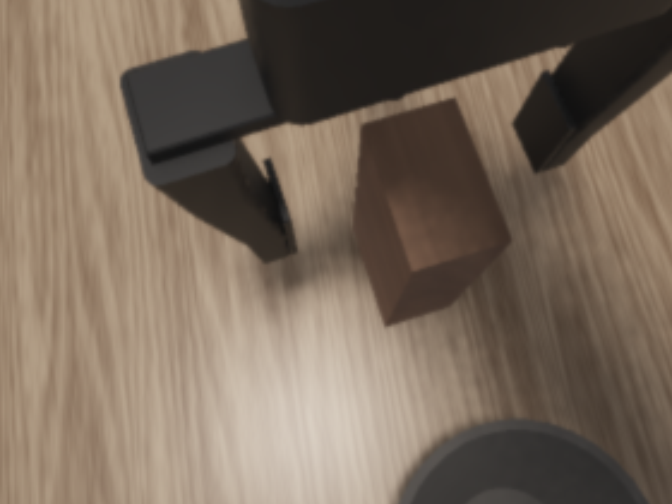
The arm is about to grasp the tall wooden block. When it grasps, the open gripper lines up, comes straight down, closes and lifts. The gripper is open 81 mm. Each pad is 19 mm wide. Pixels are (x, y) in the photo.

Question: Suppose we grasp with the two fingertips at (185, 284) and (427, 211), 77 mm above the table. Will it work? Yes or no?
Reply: No
